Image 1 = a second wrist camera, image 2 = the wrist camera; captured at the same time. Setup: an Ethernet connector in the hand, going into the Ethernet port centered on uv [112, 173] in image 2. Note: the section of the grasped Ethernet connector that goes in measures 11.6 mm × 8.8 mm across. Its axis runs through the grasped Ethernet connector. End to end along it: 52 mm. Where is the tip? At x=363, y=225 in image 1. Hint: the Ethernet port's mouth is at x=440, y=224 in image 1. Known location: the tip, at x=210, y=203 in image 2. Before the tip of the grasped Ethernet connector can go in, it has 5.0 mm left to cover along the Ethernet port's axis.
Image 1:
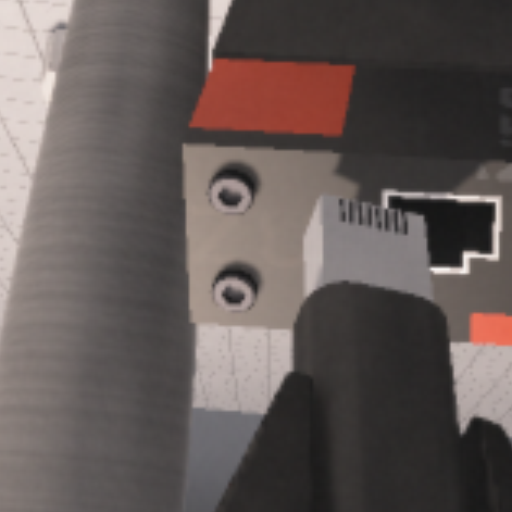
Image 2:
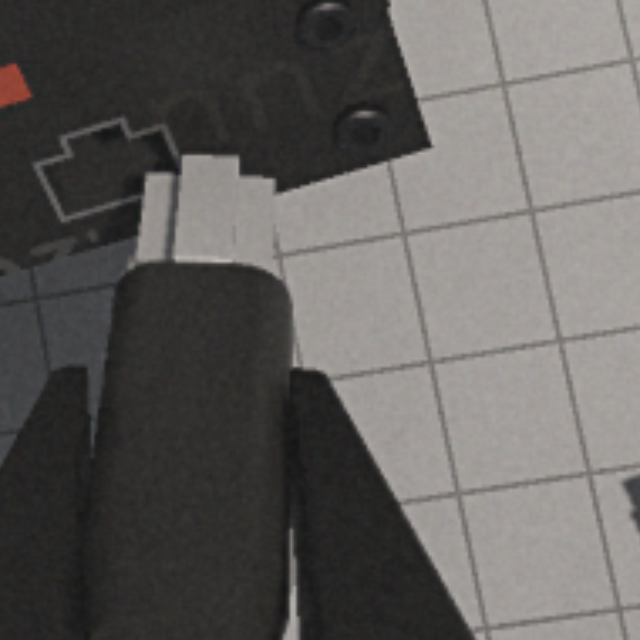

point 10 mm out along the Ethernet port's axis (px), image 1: x=437, y=276
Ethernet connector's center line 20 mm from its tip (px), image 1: x=371, y=362
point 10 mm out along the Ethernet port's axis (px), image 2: x=121, y=249
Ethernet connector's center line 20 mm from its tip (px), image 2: x=200, y=351
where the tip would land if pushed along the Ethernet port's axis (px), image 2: x=204, y=166
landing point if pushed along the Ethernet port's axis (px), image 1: x=367, y=201

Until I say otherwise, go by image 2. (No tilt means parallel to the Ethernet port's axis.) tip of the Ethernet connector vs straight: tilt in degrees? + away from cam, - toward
+7°

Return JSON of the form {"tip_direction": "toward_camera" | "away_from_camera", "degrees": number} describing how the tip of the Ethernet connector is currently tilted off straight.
{"tip_direction": "away_from_camera", "degrees": 7}

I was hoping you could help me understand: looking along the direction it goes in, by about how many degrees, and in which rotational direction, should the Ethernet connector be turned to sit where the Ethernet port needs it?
17° counterclockwise

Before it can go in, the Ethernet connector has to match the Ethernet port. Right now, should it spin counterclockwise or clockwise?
counterclockwise

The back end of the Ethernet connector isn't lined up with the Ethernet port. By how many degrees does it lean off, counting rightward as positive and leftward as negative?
-9°

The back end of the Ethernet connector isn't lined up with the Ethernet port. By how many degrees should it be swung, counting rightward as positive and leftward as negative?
+9°

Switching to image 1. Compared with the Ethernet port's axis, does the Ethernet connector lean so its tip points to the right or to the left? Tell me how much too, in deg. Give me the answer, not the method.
8° left
